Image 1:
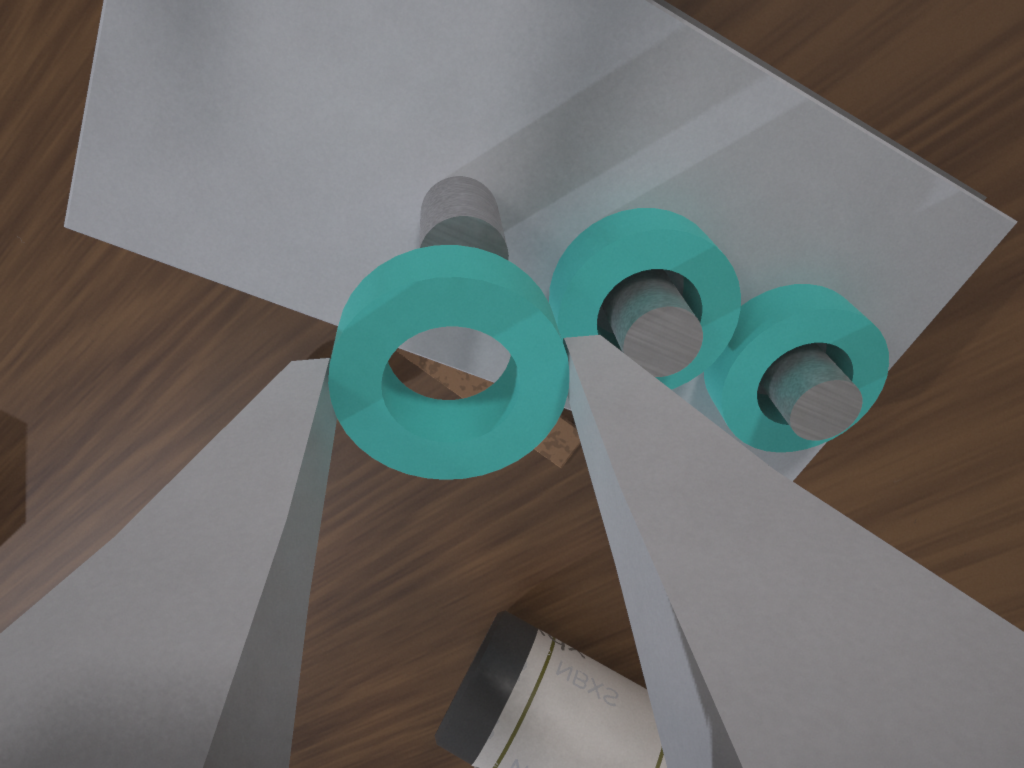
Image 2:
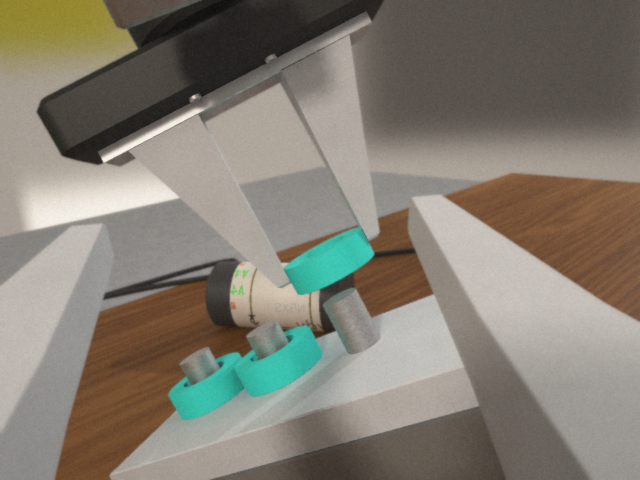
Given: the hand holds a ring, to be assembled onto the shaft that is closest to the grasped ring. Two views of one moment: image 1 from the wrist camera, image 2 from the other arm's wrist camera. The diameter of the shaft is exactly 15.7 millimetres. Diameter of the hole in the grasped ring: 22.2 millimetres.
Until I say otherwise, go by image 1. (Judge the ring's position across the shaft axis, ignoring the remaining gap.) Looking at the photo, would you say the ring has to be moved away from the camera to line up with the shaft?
No
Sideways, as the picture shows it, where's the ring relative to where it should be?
Too far left
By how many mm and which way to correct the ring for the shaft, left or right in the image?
4 mm right
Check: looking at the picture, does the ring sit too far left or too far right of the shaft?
Too far left
